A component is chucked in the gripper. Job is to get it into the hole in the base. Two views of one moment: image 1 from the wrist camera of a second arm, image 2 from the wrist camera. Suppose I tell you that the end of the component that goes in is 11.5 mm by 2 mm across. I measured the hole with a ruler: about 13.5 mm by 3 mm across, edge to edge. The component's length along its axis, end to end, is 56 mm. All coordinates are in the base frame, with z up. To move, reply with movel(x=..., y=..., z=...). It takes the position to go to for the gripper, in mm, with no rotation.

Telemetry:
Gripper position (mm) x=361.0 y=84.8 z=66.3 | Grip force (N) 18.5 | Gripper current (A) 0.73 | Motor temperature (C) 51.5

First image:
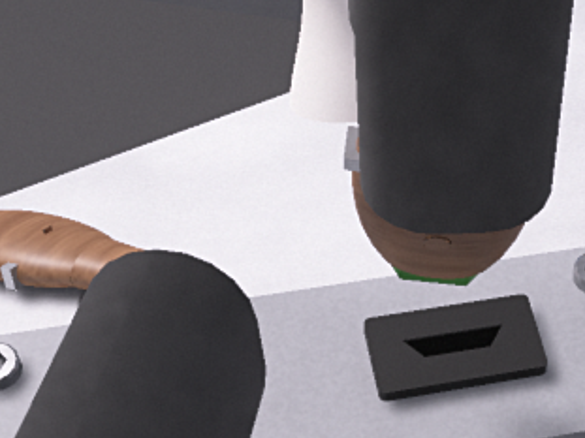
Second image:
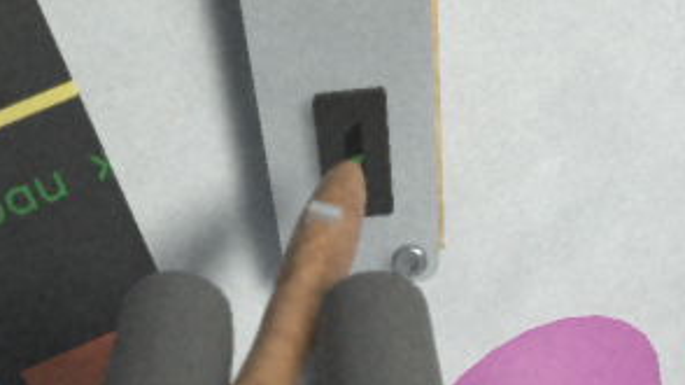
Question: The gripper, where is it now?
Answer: x=361.0 y=84.8 z=66.3
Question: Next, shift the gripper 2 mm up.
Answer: movel(x=361.0, y=84.8, z=68.3)
